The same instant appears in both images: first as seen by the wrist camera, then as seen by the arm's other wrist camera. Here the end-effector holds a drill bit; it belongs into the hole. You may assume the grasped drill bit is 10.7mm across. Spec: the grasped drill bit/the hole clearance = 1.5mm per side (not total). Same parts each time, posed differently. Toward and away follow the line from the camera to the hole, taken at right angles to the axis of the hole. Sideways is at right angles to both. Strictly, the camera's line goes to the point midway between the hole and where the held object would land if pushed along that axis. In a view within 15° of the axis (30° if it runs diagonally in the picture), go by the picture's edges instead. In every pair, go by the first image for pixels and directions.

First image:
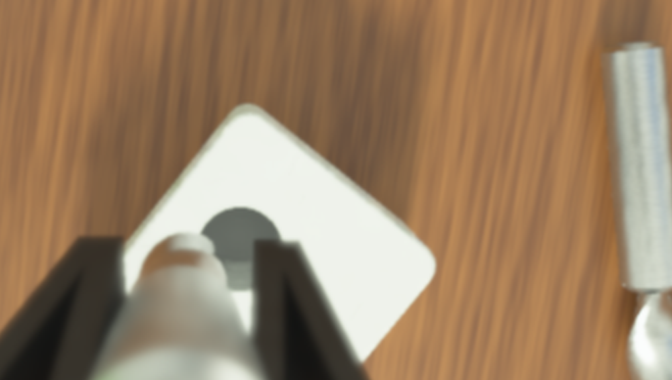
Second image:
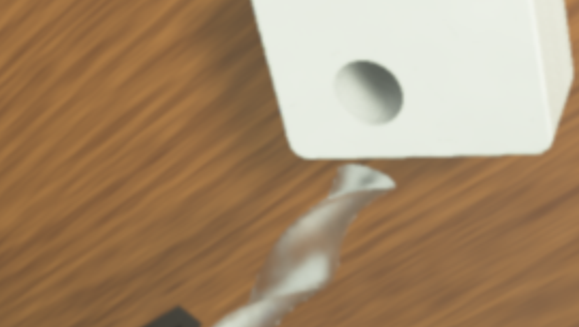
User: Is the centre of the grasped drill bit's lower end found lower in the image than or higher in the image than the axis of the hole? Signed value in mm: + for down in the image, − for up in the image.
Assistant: -1
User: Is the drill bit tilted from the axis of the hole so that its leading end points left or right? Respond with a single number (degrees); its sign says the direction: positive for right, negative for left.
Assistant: -3
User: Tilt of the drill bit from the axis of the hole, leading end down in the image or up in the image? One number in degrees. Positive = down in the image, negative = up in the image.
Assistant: 6
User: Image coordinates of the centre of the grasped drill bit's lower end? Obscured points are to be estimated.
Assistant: (181, 266)

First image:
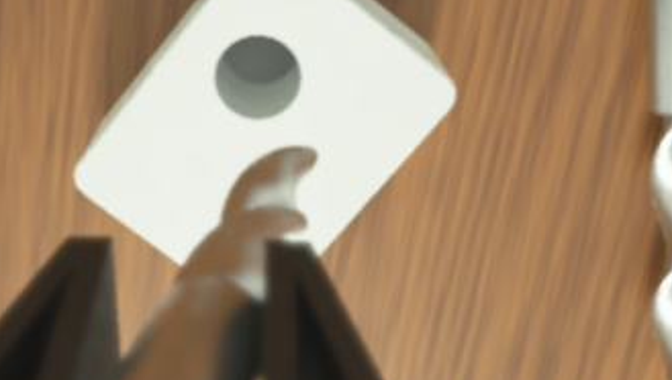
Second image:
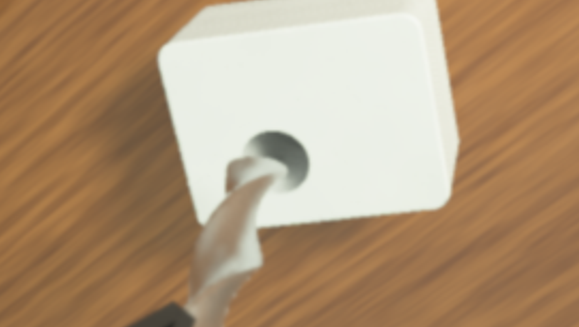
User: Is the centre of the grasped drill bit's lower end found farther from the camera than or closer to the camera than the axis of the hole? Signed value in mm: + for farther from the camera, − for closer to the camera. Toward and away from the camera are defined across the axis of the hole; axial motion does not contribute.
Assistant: 8
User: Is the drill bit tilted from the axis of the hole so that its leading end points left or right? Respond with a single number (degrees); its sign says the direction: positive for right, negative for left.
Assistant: 7
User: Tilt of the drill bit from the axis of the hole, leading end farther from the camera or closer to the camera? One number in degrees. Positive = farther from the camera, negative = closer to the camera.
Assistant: 3
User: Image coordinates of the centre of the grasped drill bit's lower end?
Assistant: (285, 171)

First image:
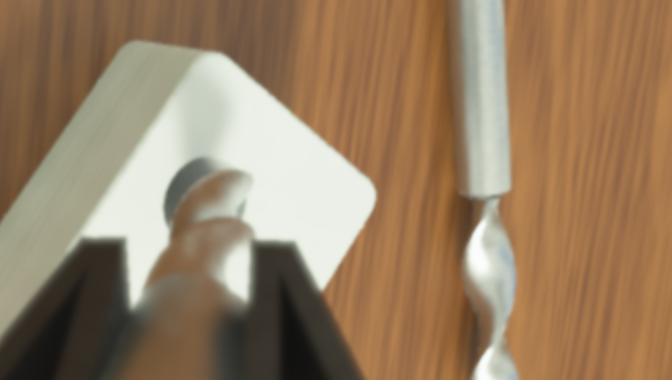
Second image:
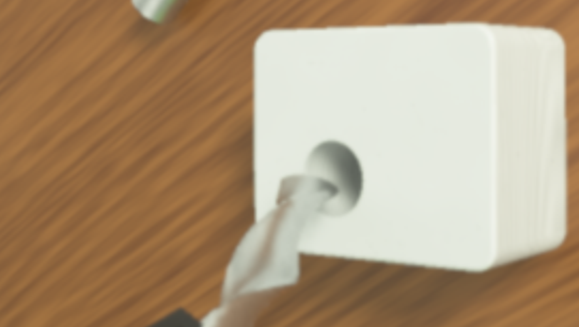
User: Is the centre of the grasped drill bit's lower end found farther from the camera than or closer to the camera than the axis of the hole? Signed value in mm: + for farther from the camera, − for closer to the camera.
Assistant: -1
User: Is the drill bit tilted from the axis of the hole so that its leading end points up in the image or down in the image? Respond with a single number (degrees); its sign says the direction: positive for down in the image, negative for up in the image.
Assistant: -13
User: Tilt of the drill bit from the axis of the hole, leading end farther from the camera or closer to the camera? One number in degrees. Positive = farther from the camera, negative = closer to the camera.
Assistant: 30
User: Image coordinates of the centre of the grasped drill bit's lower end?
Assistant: (221, 196)

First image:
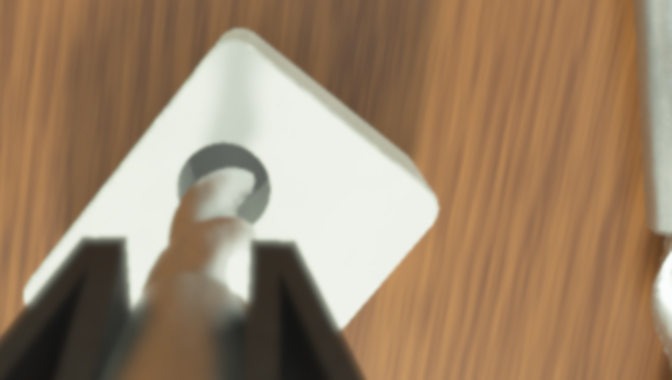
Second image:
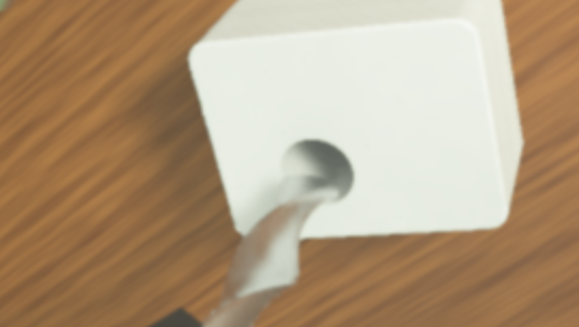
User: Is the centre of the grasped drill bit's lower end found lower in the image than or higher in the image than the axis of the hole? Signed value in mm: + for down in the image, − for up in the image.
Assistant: 0
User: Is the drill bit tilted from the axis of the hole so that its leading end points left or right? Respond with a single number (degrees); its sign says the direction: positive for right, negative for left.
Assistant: 0
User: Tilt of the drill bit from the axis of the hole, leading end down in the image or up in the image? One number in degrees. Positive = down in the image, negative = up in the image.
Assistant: 0
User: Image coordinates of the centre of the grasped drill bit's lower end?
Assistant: (221, 196)
